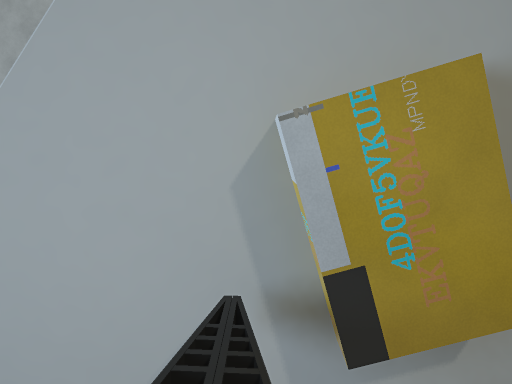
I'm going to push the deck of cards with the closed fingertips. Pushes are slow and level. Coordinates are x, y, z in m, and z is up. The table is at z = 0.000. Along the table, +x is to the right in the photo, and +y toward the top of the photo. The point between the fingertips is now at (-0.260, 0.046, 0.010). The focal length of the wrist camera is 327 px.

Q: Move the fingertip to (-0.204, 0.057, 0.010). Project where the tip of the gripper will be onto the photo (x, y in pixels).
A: (377, 290)

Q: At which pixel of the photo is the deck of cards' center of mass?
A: (399, 216)

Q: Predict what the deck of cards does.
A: It slides, and turns counterclockwise by about 20° (seen from above).

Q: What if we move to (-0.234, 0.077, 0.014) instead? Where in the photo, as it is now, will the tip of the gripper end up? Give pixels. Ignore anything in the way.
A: (301, 240)
